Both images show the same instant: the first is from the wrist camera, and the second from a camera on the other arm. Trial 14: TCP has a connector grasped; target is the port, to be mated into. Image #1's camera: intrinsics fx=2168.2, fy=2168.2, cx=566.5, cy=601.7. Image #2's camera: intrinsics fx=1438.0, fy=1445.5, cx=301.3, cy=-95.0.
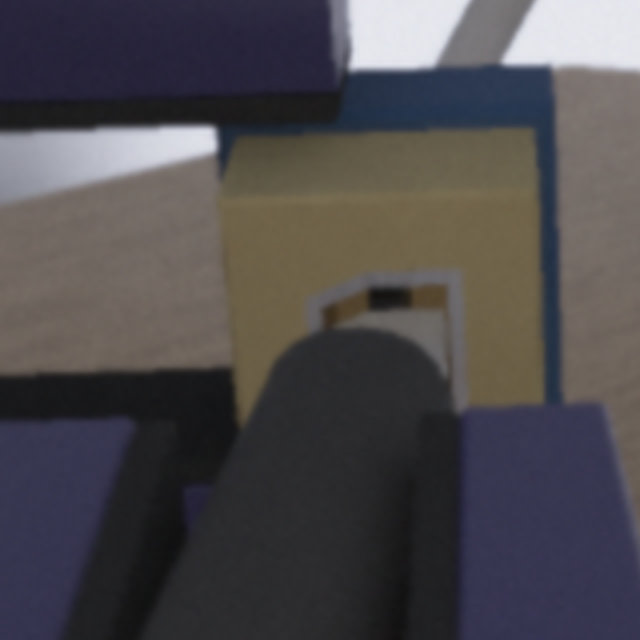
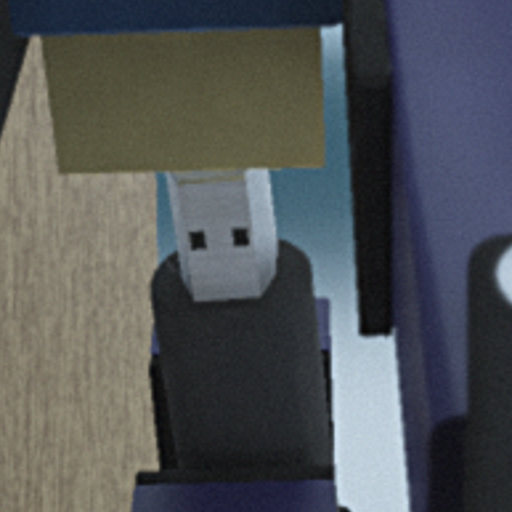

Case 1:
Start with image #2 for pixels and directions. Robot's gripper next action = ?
Tilt the connector's rear end 3° to the left and 4° further from the camera, pivoting on its tip. Shift the connector 0.8 mm to the left. Then slide it straight in.

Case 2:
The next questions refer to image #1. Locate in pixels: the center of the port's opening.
[387, 351]

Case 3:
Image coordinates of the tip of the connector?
[386, 375]

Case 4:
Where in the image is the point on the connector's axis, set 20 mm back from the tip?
[343, 503]

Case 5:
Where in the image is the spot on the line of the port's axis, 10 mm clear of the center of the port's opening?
[381, 416]

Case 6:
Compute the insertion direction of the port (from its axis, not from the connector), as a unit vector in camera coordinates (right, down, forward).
[-0.04, -0.48, 0.88]

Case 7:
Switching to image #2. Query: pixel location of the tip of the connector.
[213, 154]

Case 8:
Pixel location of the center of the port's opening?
[199, 99]

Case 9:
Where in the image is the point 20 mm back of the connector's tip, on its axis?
[240, 347]

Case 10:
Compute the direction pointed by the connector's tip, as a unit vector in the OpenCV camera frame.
[-0.09, -0.91, -0.40]

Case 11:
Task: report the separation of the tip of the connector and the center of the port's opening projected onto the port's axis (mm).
5.6

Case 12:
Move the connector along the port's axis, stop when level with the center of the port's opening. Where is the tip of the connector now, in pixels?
[209, 97]

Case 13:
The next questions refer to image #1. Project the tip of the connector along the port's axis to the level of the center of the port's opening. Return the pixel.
[389, 339]

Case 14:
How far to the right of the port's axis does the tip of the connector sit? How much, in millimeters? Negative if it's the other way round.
+0.1

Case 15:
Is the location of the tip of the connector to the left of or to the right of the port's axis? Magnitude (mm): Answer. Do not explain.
0.1 mm right
